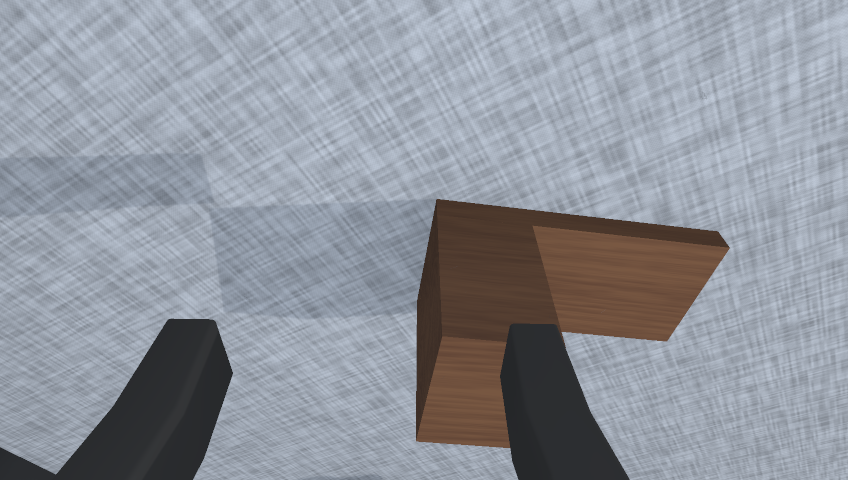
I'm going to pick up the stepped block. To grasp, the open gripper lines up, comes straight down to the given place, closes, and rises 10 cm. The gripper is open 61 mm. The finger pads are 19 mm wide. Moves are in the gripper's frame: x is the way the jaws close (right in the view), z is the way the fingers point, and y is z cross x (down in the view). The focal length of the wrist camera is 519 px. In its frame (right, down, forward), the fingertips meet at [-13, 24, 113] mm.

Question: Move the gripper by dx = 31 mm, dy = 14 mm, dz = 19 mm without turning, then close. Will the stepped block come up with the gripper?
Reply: Yes
